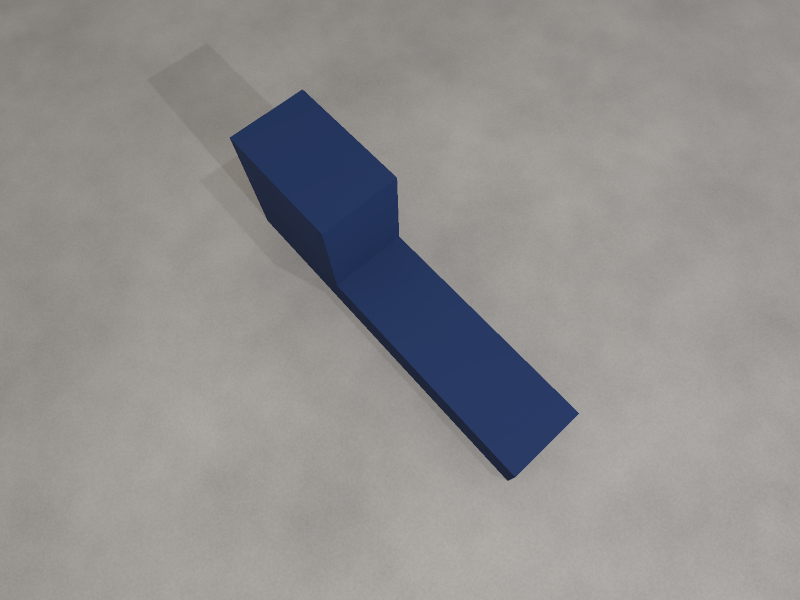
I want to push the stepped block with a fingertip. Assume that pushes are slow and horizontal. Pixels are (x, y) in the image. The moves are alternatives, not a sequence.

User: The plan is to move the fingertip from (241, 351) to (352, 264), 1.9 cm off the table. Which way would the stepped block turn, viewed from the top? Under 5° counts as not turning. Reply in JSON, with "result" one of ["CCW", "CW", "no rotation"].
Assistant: {"result": "no rotation"}

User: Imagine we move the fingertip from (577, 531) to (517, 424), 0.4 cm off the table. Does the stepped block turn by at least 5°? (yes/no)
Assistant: no

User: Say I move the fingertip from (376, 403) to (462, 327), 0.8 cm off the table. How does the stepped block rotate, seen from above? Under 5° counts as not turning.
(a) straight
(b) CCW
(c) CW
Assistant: b

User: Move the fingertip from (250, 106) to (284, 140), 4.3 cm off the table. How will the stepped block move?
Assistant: It slides along with almost no turn.
